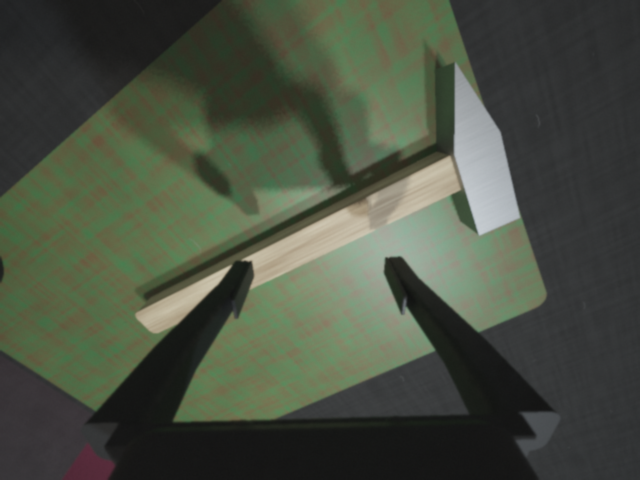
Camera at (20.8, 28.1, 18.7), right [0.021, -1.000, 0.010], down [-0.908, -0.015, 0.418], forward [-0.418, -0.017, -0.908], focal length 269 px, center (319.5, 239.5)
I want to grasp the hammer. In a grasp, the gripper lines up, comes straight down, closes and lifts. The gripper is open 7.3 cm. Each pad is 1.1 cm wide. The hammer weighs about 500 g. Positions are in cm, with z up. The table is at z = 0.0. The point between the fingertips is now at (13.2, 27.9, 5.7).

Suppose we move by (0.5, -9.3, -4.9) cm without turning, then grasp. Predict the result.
A finger catches its edge, and pushes it aside.

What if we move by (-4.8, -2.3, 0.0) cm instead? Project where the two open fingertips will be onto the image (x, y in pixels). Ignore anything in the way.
(295, 333) and (410, 330)

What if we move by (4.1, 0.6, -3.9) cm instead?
(251, 179) and (367, 176)
